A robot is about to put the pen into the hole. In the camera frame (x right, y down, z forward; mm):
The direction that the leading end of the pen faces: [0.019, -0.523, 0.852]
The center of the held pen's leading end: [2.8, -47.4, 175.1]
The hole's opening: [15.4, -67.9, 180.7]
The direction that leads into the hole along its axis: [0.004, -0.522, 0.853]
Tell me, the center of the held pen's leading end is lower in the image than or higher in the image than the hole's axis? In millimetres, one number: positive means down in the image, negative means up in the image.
14.6
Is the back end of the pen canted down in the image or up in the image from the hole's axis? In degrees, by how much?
Down, 0.1°
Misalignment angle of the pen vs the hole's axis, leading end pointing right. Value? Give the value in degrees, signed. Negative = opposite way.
0.9
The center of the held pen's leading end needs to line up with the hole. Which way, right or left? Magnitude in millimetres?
Right, 12.5 mm
